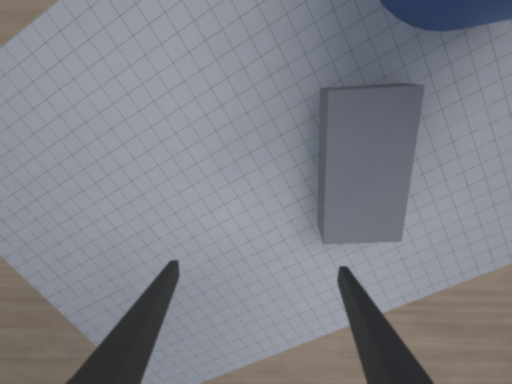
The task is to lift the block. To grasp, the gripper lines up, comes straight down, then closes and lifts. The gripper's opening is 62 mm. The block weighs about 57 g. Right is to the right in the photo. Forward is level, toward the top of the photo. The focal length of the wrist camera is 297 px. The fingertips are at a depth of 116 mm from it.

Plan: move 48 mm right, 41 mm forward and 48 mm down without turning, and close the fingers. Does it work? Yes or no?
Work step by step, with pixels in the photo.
Open fingertips: (295, 137) and (425, 141)
Their height above the table: 12 mm
Way in: clear.
The fingers overlap it by 8 mm from their tips.
Width at the pads: 40 mm
Once gripped, the pads press on it about 5° from head-on.
Weight: about 57 g
Center of mass: (362, 167), 15 mm horizontally from the middle of where it's gripped
The pads can hold that.
Answer: Yes

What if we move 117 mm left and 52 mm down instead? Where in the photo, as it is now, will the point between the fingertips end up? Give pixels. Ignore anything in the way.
(52, 208)

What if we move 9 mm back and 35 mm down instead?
(259, 242)

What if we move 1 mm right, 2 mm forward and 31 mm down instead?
(261, 226)

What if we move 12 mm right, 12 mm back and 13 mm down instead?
(284, 275)
